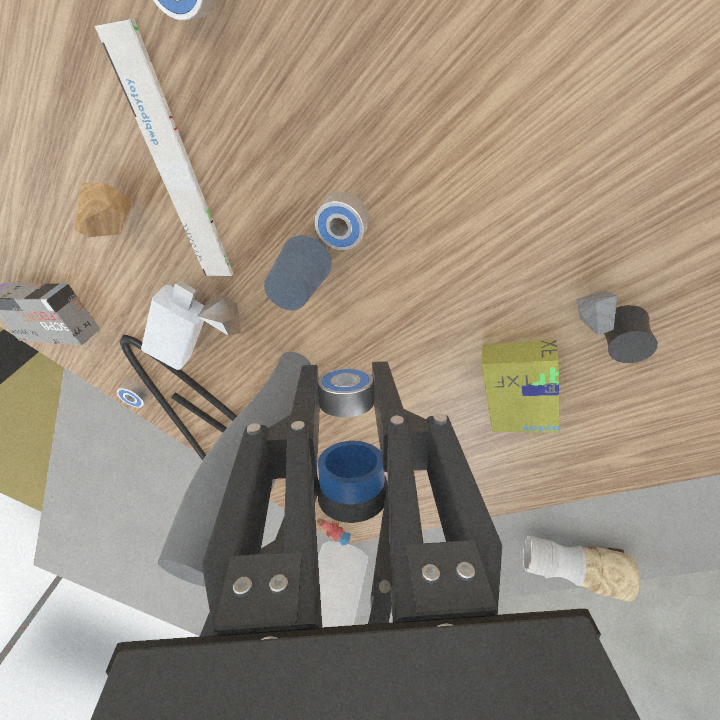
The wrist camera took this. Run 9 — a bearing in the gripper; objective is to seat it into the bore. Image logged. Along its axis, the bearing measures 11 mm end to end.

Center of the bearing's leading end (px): (346, 402)
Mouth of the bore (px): (351, 460)
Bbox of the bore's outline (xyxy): [325, 444, 377, 478]
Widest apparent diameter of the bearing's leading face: 55 px
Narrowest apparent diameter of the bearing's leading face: 28 px
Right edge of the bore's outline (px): (377, 458)
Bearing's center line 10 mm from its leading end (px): (345, 382)
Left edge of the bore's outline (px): (325, 461)
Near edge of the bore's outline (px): (351, 477)
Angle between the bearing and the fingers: 95°
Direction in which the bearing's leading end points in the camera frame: [0.03, 0.91, 0.42]
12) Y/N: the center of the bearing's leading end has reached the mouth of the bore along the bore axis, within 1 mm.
No
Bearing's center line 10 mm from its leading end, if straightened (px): (345, 382)
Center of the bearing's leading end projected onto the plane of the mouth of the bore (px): (349, 463)
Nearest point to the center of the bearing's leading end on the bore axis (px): (348, 399)
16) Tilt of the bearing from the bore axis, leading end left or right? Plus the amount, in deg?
0°
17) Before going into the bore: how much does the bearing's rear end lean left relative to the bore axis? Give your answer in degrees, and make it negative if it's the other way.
0
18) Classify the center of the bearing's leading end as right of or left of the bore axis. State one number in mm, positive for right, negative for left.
-0.7
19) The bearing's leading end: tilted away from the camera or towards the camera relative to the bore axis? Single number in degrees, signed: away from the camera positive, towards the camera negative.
0
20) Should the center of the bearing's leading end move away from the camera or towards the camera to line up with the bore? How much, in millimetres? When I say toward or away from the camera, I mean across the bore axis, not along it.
Away, 2.3 mm
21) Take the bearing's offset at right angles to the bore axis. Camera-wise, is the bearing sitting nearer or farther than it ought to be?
nearer
